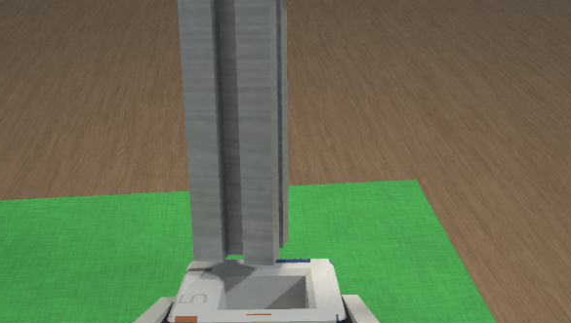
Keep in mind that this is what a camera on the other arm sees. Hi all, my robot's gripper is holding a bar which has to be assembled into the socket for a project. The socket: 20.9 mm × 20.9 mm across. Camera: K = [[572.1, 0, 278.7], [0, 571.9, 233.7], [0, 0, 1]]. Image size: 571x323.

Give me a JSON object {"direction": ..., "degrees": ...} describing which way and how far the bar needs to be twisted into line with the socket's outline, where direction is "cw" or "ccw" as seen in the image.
{"direction": "ccw", "degrees": 11}
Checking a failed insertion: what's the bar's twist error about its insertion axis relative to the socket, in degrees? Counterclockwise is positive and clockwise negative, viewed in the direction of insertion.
-11°
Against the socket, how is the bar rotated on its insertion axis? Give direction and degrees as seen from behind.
Clockwise 11°
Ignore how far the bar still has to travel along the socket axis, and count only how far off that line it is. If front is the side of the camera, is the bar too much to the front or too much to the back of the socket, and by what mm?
Too much to the back, 13.4 mm.
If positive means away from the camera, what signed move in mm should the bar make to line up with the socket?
-13.4 mm
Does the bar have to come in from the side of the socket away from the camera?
Yes
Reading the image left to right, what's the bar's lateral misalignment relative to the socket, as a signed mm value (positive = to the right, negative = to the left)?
-4.8 mm
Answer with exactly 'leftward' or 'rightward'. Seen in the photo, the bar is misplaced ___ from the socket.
leftward
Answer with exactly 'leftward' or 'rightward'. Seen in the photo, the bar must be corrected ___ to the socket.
rightward
